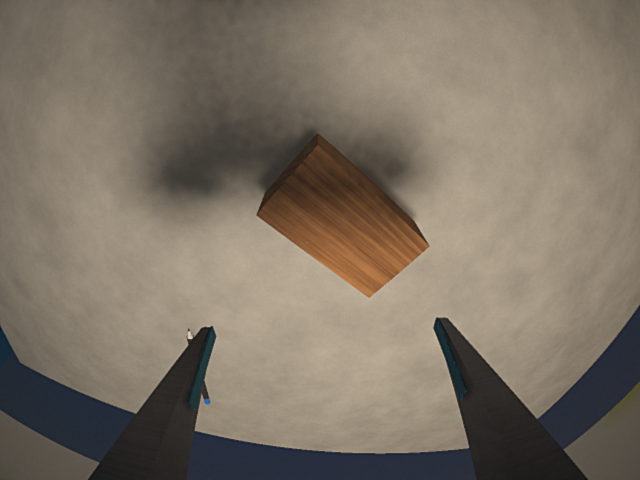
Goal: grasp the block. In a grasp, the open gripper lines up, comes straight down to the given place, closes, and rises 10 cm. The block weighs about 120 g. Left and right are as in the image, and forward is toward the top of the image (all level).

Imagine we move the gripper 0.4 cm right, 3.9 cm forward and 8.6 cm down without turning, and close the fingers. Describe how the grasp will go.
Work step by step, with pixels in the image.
Open fingertips: (248, 178) and (406, 172)
Their height above the table: 2.9 cm
Way in: clear.
The fingers overlap it by 0.8 cm from their tips.
They meet a corner or a slope.
That's too steep for friction to hold.
Answer: It slips out as the fingers close.
